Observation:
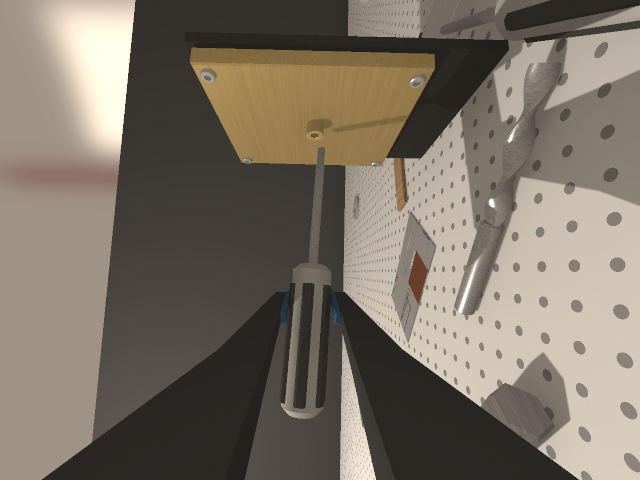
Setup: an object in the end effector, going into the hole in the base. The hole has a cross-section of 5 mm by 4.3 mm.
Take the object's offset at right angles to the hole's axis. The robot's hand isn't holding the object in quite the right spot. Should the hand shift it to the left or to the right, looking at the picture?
It should shift it to the left.
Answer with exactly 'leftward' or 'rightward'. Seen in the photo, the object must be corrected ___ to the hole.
leftward
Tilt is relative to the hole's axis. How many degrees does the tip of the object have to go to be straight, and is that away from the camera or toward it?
3°, toward the camera
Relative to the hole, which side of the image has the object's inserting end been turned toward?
Right
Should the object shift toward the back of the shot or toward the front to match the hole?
Toward the front
